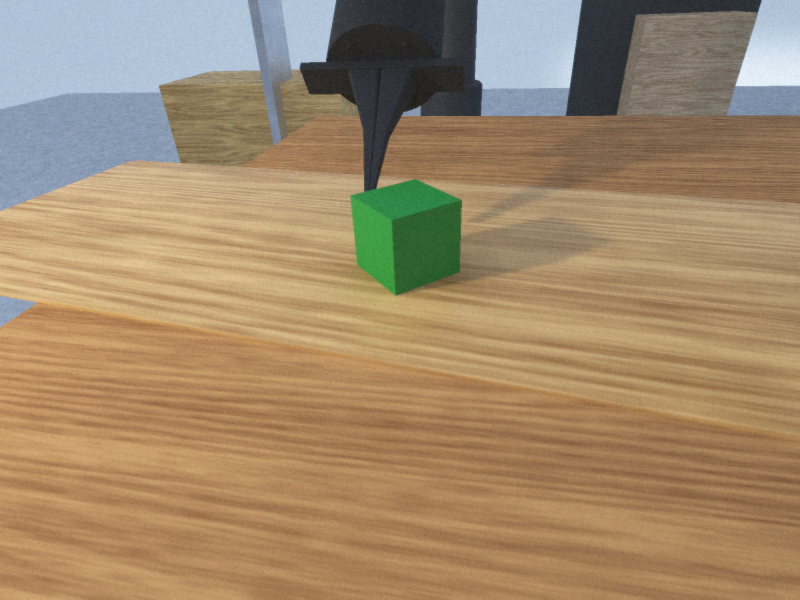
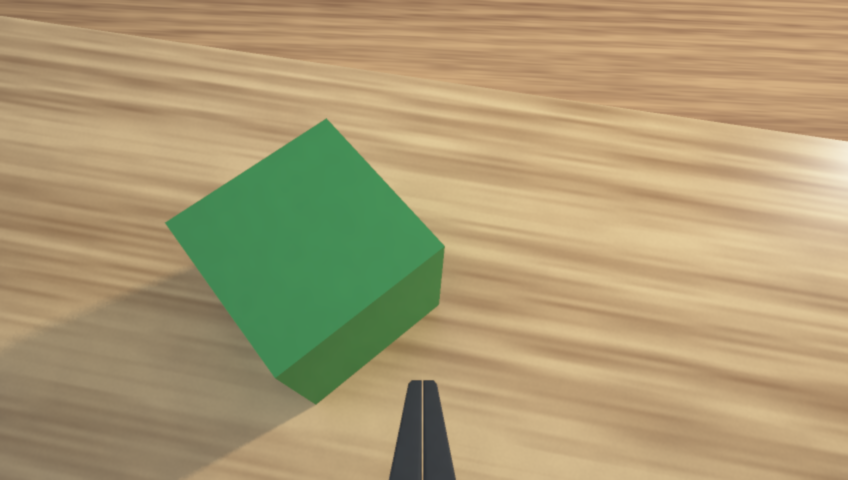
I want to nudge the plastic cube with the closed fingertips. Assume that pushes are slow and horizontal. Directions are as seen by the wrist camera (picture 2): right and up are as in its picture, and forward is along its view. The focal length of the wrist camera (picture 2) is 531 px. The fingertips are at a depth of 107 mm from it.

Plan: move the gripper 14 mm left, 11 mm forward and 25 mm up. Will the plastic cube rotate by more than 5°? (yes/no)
yes

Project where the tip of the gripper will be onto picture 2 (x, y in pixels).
(358, 259)

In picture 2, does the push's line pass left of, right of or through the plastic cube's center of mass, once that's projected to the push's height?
Right of it
